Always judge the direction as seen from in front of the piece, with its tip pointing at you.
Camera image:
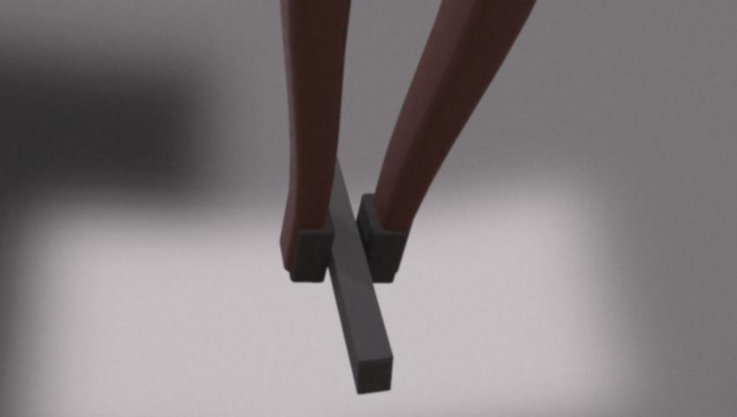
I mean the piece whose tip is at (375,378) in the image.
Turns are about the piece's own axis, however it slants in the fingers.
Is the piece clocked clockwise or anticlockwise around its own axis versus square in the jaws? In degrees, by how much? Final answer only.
Anticlockwise, 10°

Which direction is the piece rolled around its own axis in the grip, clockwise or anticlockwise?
Anticlockwise
